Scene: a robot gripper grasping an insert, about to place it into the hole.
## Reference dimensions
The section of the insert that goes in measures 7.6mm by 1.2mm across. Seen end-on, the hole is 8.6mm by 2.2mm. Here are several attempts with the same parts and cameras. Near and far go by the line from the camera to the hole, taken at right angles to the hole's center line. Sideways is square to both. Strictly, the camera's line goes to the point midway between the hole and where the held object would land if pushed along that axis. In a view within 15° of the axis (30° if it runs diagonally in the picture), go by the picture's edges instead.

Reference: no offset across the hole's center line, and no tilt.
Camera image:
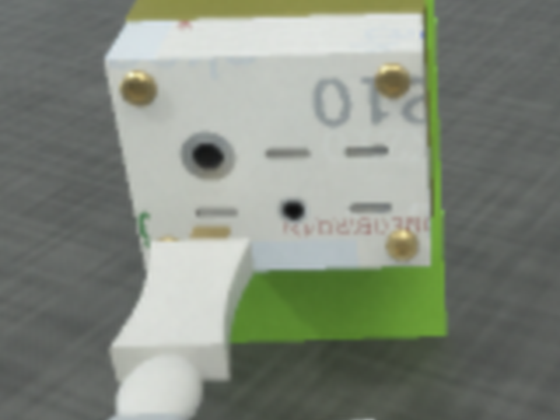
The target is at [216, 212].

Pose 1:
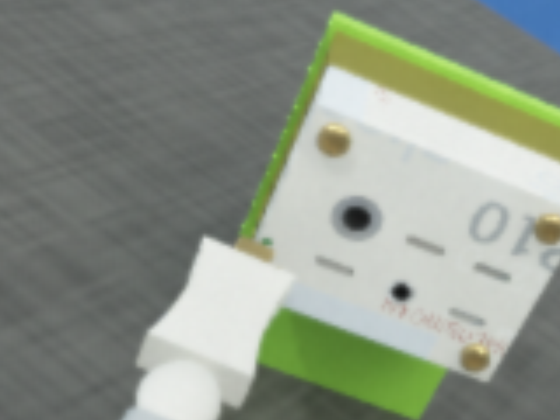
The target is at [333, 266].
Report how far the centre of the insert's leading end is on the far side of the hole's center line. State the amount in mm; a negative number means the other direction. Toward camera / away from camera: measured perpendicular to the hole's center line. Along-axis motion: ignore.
-7
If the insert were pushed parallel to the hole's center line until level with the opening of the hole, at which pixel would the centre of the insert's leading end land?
[265, 218]

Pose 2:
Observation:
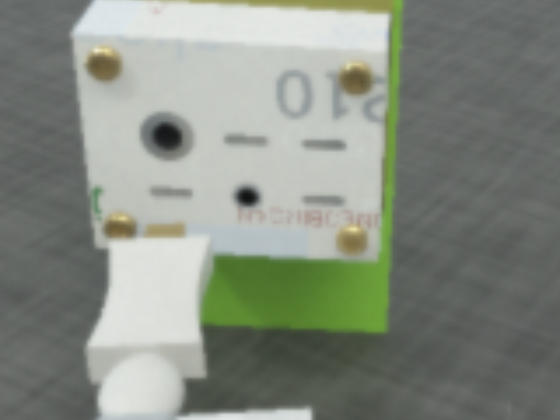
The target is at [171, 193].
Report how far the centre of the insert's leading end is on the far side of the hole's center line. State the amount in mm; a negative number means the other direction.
1
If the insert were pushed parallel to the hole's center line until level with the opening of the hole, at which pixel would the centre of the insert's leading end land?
[176, 198]

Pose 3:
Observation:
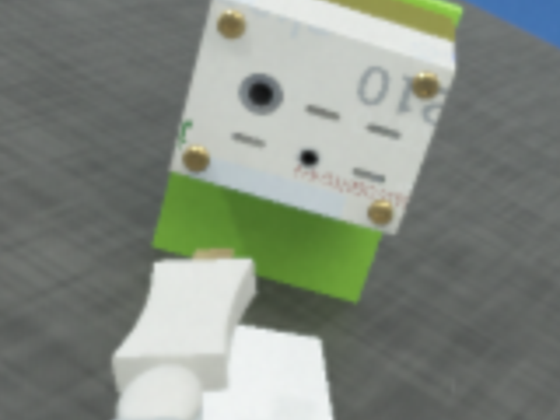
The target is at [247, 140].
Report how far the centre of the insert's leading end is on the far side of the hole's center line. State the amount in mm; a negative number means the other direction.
-4
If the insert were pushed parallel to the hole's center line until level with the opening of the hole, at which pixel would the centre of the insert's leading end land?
[251, 127]

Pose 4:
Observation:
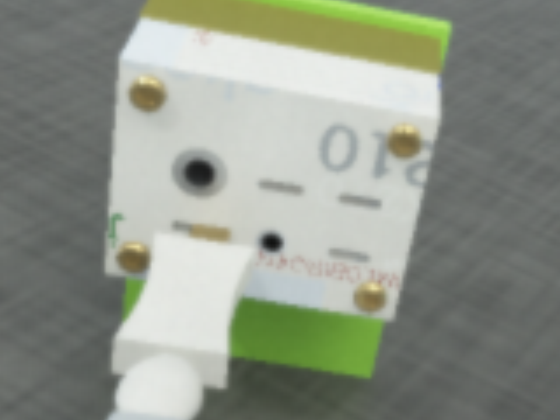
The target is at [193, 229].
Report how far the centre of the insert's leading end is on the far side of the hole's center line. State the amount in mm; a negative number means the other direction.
-1
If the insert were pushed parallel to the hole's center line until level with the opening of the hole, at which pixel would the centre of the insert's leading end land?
[212, 227]

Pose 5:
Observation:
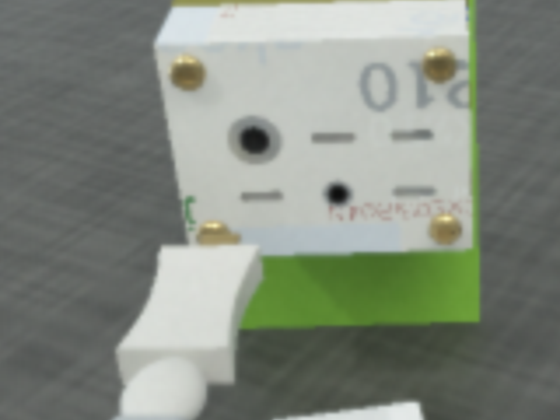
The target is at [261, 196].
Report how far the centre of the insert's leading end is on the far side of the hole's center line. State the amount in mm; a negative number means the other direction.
5
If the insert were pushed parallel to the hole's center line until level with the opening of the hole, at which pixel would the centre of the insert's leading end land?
[229, 210]

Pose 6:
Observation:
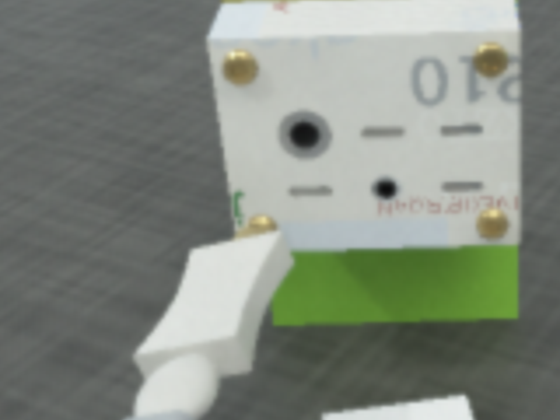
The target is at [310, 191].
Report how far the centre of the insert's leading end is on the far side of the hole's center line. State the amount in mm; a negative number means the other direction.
4
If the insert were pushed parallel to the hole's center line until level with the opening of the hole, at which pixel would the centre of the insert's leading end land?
[263, 200]

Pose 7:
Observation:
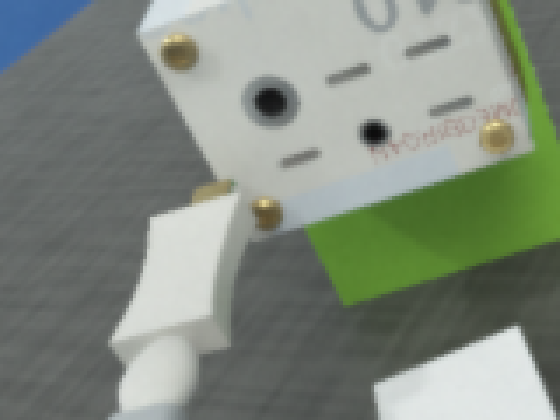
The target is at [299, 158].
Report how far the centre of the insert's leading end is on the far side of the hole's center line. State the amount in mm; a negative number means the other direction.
10
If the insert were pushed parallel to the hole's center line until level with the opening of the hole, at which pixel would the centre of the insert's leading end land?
[214, 183]
